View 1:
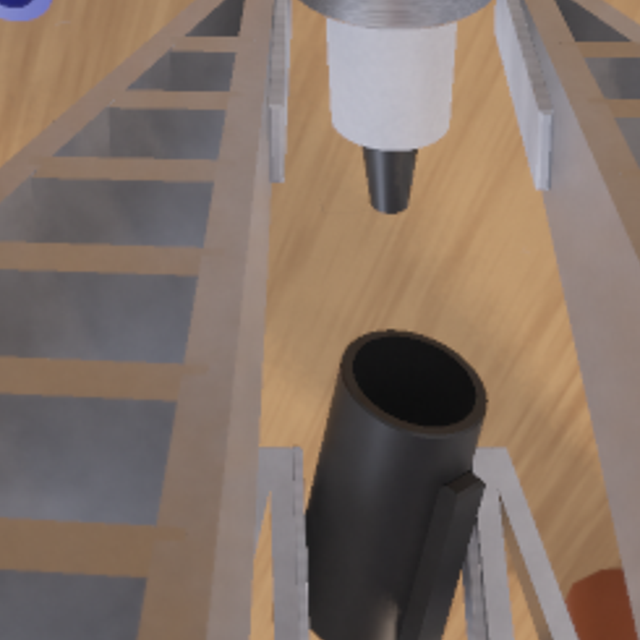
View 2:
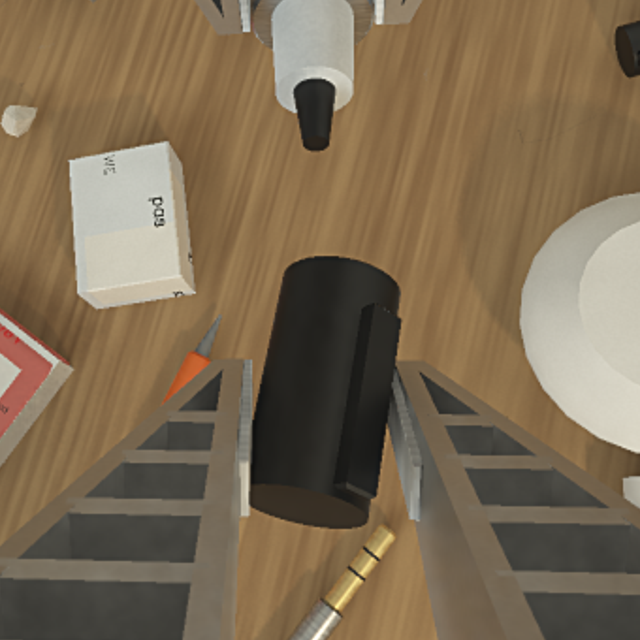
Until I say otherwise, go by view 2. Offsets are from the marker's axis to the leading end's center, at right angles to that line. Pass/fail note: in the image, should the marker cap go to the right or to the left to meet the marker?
To the left
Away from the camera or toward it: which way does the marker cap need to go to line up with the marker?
toward
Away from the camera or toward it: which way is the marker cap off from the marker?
away
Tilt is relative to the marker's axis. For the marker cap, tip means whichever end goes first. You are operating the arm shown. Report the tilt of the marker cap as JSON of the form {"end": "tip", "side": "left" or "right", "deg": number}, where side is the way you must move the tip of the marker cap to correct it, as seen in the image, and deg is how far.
{"end": "tip", "side": "left", "deg": 11}
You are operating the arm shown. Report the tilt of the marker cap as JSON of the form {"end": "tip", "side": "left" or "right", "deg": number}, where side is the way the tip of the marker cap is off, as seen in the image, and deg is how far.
{"end": "tip", "side": "right", "deg": 11}
